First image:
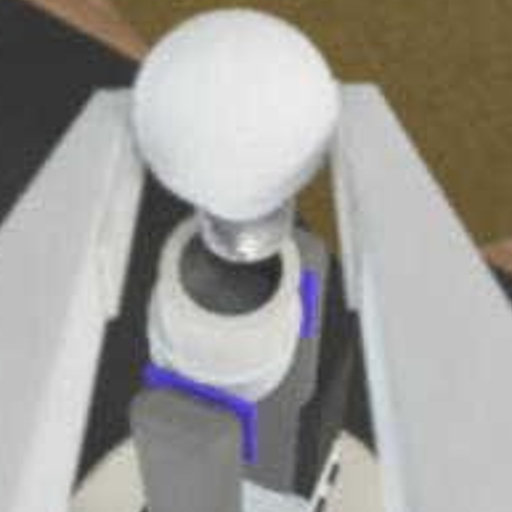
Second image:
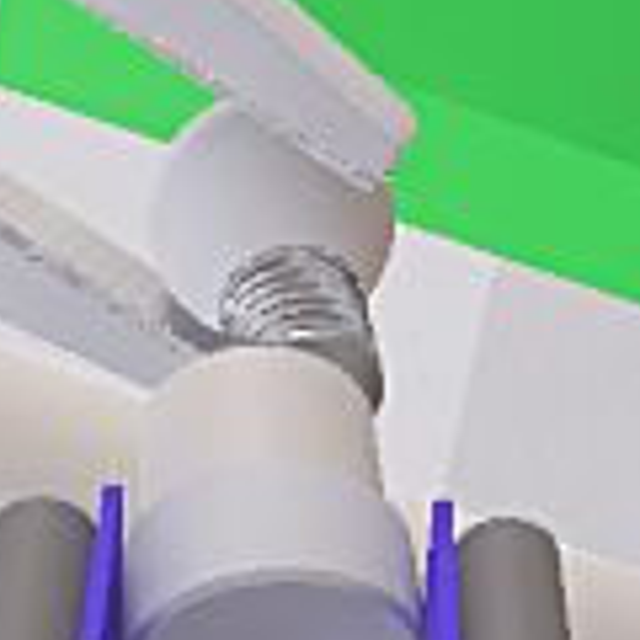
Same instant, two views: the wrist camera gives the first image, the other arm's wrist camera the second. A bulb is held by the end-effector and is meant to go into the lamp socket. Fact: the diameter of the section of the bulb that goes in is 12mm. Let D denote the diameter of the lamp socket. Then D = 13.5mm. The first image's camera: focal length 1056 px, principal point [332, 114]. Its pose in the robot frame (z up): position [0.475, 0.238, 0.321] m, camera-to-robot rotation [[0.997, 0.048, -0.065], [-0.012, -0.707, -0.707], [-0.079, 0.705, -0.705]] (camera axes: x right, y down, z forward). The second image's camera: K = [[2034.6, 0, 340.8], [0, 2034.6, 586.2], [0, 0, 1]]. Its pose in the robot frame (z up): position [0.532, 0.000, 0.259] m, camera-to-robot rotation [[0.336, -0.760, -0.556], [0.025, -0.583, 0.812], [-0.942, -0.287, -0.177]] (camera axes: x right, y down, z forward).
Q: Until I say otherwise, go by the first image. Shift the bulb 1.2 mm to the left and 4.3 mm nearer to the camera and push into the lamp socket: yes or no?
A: No. Swing the bulb's back end 6° to the right, pivoting on its leading end. Then make that move, and push it straight in.
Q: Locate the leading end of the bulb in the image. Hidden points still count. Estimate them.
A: [246, 221]
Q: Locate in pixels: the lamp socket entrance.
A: [231, 267]
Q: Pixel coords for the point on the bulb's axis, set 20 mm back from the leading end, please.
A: [238, 137]
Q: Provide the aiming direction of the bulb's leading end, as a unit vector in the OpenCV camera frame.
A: [-0.02, 0.55, 0.84]
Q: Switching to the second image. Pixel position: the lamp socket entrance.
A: [256, 435]
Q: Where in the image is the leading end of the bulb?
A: [311, 396]
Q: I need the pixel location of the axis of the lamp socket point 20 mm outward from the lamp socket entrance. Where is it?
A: [242, 268]
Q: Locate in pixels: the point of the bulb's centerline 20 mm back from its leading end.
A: [279, 253]
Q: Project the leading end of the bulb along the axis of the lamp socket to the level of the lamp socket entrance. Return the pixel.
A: [316, 437]
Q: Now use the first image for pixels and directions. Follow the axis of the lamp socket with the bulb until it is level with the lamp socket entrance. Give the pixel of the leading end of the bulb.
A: [244, 238]
